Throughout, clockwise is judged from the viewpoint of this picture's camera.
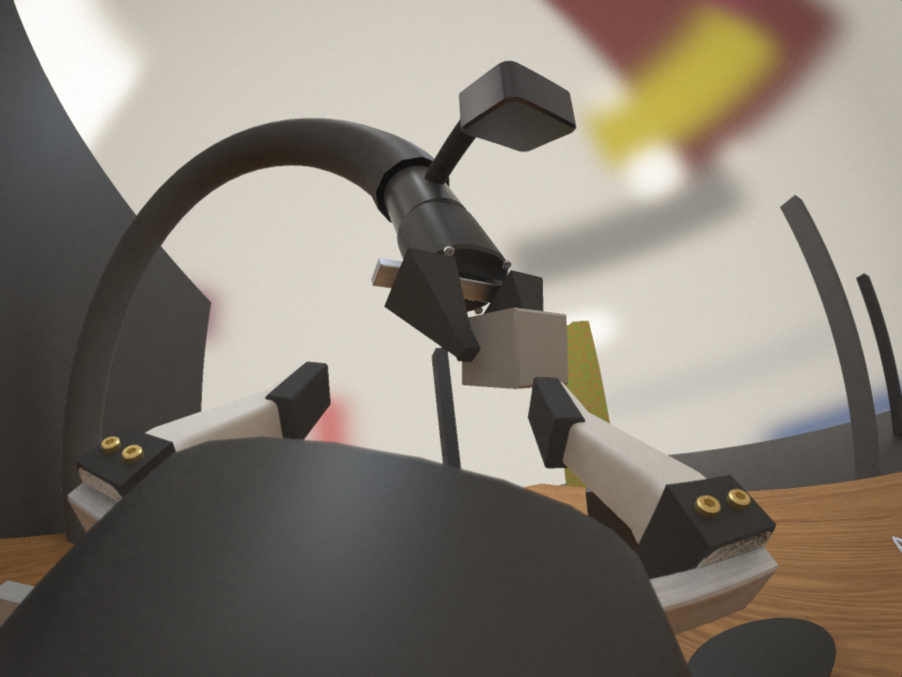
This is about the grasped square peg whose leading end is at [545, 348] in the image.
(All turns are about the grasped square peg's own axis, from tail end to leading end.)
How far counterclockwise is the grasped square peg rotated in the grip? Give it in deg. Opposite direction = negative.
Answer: 2

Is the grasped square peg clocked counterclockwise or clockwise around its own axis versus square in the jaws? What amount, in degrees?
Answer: 2 deg counterclockwise
